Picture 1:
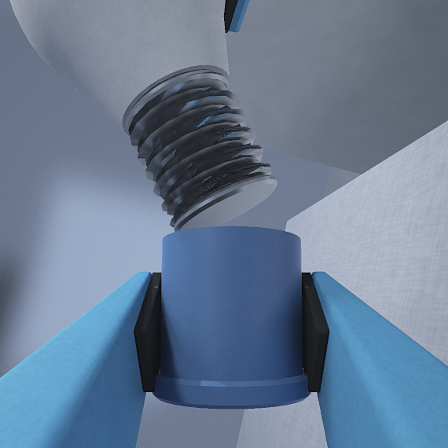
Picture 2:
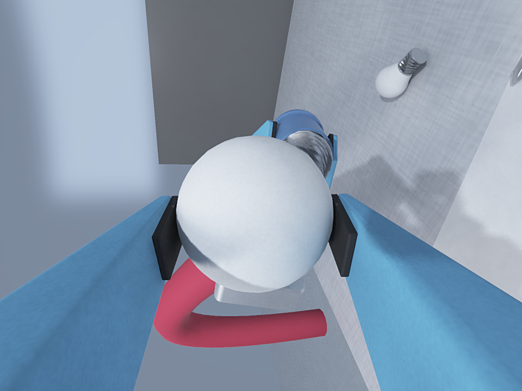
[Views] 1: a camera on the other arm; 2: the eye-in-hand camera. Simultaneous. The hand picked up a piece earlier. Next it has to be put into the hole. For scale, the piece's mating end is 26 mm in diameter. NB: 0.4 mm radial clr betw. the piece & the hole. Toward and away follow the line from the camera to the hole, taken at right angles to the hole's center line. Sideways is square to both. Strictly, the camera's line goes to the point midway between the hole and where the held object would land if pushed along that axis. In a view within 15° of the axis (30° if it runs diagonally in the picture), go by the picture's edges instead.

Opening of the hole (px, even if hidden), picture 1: [231, 242]
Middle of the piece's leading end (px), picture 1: [227, 211]
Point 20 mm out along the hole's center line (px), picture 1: [231, 151]
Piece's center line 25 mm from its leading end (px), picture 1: [179, 110]
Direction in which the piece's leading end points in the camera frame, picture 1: [0.43, 0.90, -0.03]
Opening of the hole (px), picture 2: [303, 156]
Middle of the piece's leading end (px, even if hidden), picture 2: [306, 157]
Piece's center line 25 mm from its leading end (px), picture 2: [288, 177]
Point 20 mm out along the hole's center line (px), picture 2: [310, 174]
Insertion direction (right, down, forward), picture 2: [-0.03, -0.50, 0.86]
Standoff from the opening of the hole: 7.5 mm
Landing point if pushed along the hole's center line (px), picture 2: [303, 151]
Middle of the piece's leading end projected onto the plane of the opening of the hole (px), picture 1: [227, 244]
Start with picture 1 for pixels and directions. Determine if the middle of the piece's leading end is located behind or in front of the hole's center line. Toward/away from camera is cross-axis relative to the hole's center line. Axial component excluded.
Behind
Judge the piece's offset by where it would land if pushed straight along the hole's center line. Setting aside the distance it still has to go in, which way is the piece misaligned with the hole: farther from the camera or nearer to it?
Farther
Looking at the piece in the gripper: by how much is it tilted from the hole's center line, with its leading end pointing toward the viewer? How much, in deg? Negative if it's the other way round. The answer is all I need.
-3
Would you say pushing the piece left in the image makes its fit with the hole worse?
Yes
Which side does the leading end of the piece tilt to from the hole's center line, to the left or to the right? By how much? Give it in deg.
26° right
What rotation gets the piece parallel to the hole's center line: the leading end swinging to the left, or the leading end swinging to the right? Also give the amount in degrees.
26° left
